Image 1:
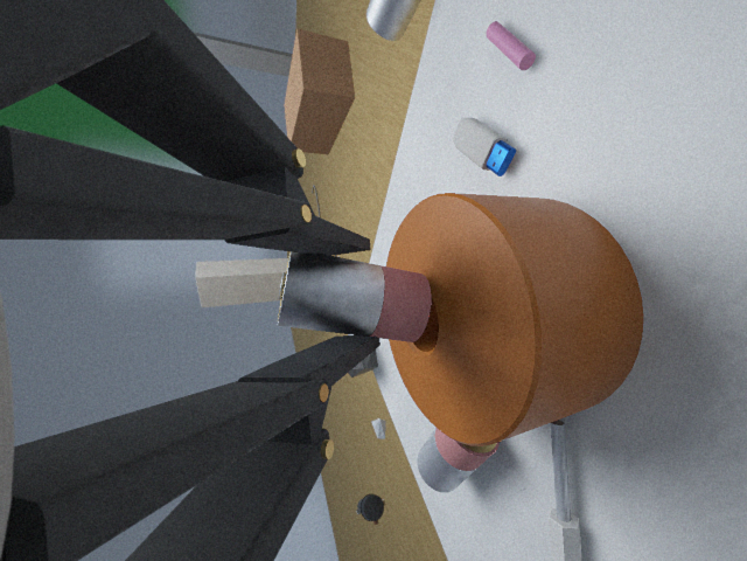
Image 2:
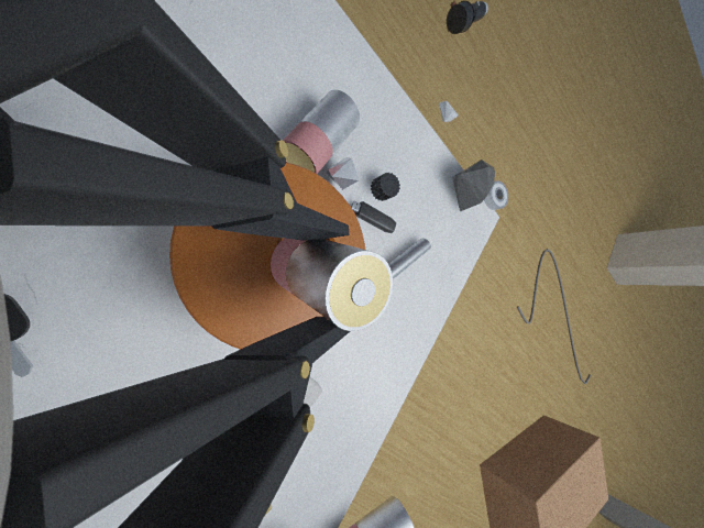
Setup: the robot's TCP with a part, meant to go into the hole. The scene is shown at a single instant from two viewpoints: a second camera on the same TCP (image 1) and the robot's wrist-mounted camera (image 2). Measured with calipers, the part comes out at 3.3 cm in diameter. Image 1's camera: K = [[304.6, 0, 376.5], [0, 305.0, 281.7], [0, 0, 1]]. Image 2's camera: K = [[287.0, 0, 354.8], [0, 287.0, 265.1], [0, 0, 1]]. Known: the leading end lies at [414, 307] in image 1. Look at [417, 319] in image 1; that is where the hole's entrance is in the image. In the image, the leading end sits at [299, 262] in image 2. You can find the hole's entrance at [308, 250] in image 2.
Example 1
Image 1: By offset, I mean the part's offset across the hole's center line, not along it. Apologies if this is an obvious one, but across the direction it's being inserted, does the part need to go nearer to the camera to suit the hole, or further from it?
further
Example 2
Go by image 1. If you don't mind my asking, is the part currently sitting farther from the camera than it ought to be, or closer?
closer
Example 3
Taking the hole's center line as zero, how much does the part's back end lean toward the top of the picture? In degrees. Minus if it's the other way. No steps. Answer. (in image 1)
15
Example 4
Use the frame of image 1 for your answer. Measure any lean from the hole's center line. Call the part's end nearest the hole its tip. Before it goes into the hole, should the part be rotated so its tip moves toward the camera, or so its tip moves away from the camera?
It should be rotated so its tip moves away from the camera.
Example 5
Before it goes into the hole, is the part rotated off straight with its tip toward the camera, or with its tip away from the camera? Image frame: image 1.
It's rotated with its tip toward the camera.
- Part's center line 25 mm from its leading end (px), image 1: [365, 299]
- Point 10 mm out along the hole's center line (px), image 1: [399, 321]
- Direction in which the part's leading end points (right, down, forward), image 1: [0.94, 0.17, 0.29]
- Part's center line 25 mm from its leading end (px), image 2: [319, 272]
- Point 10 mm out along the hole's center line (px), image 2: [314, 248]
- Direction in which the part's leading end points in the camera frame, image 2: [-0.57, -0.20, 0.80]
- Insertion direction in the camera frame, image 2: [-0.48, 0.04, 0.88]
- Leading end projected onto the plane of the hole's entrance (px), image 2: [296, 263]
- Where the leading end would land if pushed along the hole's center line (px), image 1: [424, 306]
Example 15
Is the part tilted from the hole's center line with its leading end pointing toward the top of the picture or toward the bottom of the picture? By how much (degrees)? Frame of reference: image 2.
15 deg up
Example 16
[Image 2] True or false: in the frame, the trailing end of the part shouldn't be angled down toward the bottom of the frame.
True
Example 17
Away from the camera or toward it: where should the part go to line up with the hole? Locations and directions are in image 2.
Away from it
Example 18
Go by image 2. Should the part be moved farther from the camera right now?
Yes
